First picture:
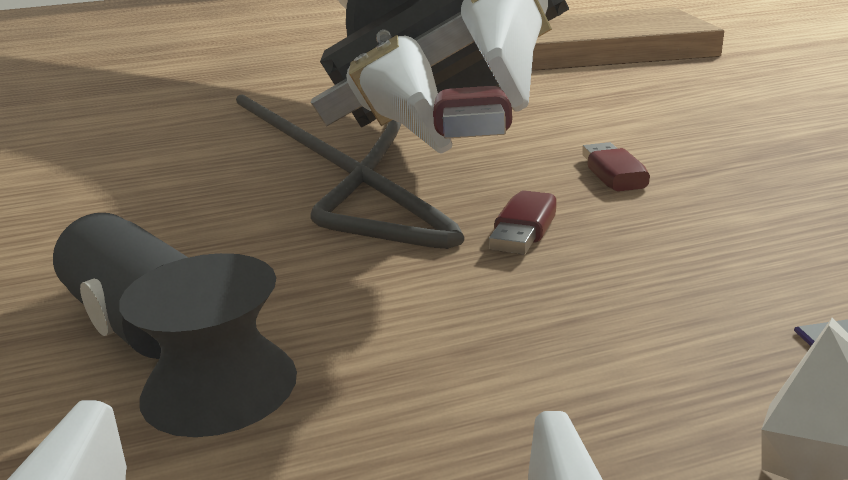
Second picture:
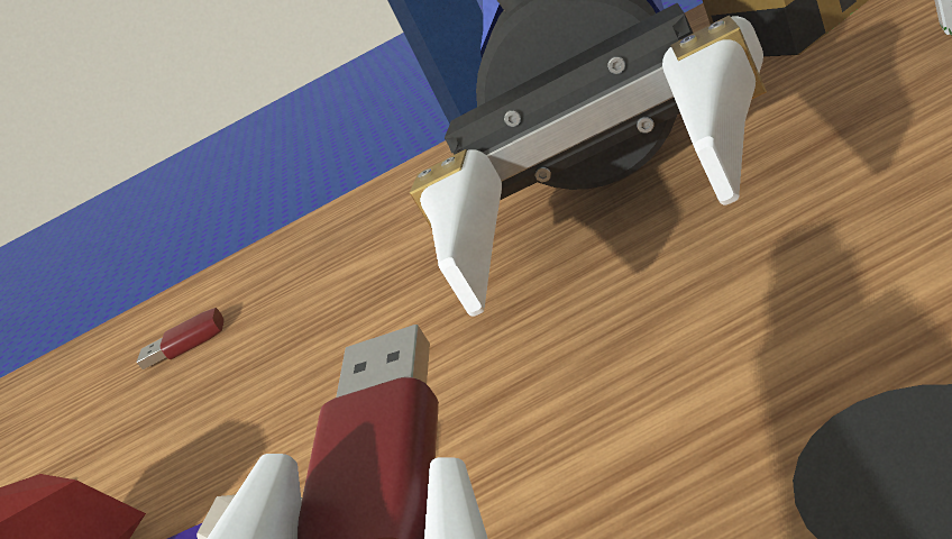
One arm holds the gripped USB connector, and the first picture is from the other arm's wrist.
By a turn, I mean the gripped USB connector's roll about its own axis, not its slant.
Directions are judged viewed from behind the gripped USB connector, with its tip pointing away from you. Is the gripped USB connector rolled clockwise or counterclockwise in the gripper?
Counterclockwise

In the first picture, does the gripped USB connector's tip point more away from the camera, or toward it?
Toward

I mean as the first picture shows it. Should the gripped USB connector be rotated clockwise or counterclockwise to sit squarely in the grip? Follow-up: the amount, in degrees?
Counterclockwise, 25°

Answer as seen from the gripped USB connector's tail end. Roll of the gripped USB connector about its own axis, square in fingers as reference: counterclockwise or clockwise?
Counterclockwise
